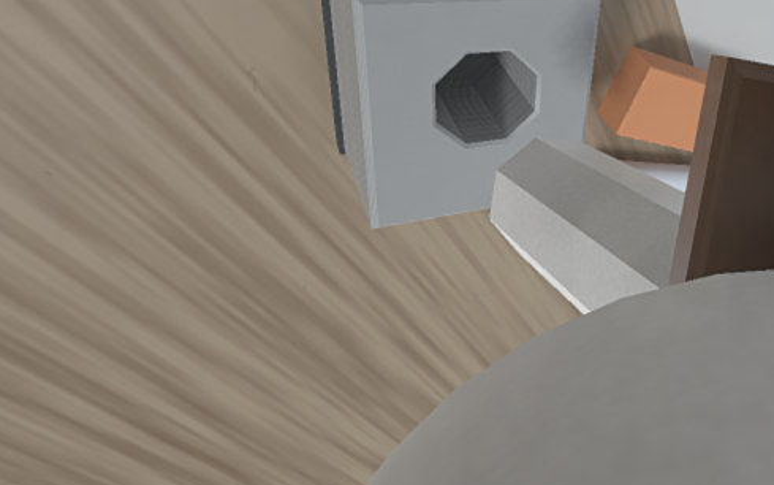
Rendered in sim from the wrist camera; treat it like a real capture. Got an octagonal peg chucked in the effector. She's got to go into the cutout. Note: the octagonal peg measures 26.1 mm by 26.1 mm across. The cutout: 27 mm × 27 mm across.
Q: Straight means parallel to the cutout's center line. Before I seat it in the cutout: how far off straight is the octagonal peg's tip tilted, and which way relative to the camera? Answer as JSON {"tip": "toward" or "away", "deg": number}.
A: {"tip": "away", "deg": 17}
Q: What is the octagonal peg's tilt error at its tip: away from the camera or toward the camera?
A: The tip is off by 17° away from the camera.
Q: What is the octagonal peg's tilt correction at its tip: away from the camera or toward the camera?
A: The tip needs 17° toward the camera.
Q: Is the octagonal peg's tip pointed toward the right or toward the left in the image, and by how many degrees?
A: Toward the left, 10°
